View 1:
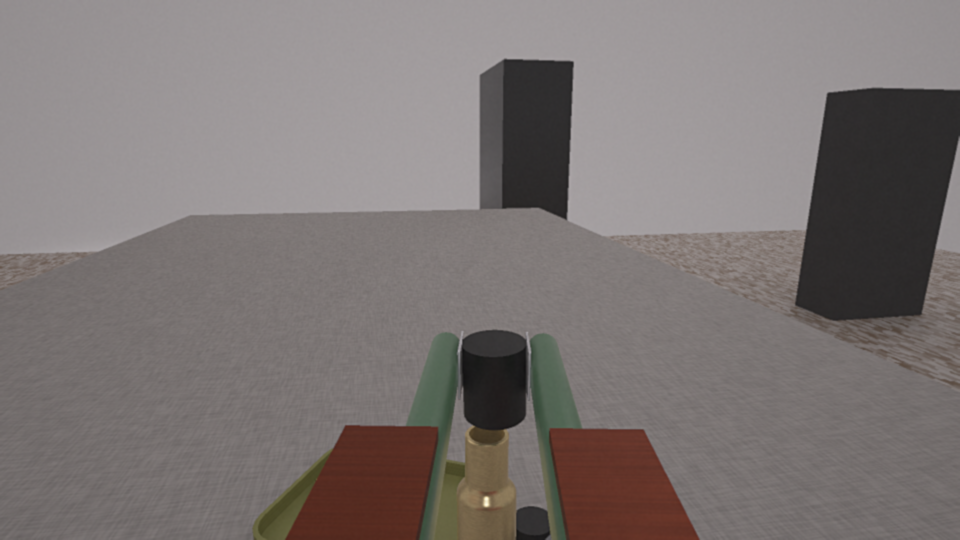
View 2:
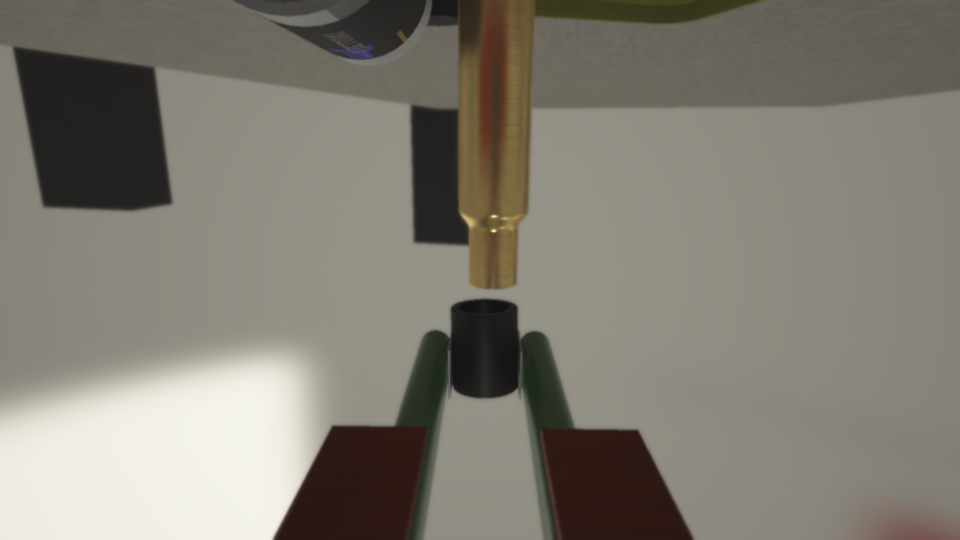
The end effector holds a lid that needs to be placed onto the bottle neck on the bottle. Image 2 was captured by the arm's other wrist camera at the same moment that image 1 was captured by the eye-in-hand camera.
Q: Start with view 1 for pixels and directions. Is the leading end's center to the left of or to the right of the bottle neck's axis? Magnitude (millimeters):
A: 2.5 mm right

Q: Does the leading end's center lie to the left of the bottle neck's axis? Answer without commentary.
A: no

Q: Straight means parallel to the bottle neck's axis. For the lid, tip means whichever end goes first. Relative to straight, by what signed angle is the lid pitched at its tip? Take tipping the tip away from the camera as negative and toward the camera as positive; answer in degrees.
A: -3°

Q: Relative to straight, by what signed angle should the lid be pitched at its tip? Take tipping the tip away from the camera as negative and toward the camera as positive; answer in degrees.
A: +3°

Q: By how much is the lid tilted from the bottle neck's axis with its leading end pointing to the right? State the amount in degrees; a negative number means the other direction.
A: 1
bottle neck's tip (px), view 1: [486, 433]
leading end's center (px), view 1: [495, 413]
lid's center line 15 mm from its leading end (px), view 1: [494, 370]
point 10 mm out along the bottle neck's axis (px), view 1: [487, 405]
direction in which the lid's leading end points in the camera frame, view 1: [0.02, 0.96, 0.29]
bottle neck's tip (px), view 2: [493, 282]
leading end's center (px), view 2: [484, 306]
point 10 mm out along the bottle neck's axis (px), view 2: [492, 315]
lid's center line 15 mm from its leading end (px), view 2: [484, 354]
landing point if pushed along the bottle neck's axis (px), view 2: [484, 282]
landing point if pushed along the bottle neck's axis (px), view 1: [494, 433]
